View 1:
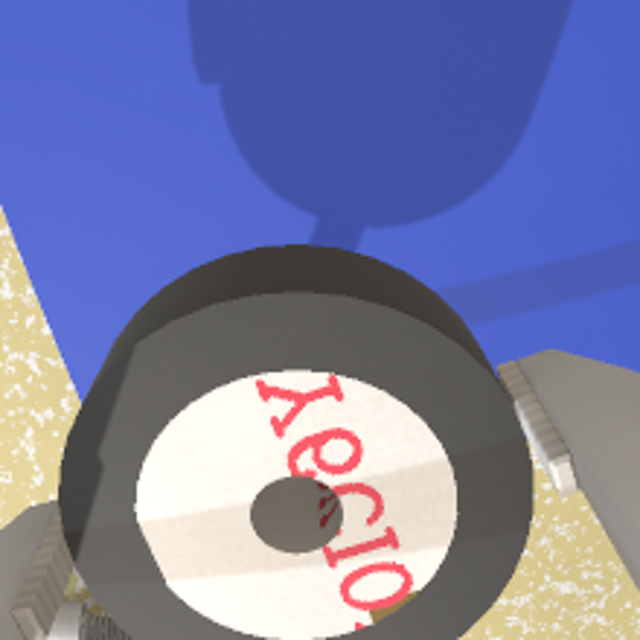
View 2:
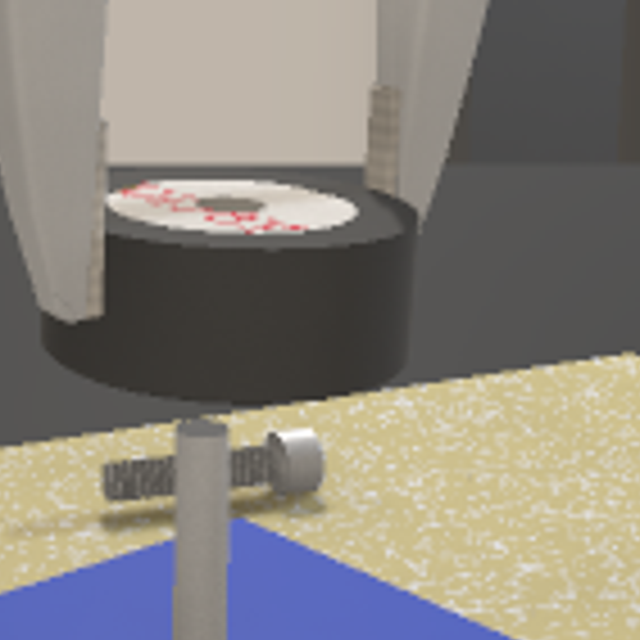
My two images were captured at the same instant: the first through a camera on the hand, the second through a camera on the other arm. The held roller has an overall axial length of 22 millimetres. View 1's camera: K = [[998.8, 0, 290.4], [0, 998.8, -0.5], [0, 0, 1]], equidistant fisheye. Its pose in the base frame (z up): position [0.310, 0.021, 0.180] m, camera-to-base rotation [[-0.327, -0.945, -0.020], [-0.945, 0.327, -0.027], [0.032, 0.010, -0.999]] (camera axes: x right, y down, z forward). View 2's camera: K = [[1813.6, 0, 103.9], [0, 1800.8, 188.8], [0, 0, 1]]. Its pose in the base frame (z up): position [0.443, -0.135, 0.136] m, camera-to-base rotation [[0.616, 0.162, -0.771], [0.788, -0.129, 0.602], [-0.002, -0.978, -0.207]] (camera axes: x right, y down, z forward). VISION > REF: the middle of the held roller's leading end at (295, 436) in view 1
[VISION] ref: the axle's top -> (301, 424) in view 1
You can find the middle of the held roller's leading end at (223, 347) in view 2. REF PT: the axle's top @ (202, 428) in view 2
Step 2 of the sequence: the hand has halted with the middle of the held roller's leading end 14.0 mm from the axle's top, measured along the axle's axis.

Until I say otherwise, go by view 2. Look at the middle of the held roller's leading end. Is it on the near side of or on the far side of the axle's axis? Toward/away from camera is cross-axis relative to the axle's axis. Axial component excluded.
Near side
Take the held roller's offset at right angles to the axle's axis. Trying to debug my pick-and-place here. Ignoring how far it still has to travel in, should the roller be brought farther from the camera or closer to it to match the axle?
Farther
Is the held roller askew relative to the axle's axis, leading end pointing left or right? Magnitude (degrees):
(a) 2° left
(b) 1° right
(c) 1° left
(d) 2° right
a
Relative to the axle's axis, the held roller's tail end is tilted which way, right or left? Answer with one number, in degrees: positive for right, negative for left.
2
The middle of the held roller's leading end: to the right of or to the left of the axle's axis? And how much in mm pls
Right, 3 mm
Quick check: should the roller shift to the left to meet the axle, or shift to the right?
It should shift to the left.
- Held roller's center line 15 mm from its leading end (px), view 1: (296, 488)
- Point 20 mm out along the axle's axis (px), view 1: (308, 488)
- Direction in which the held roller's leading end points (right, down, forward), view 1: [0.00, 0.00, 1.00]
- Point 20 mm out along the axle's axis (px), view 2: (203, 301)
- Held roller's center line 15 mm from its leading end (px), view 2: (228, 248)
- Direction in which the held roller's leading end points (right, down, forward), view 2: [-0.03, 0.98, 0.21]
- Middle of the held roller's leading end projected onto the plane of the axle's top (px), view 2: (222, 437)
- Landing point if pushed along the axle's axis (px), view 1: (292, 395)
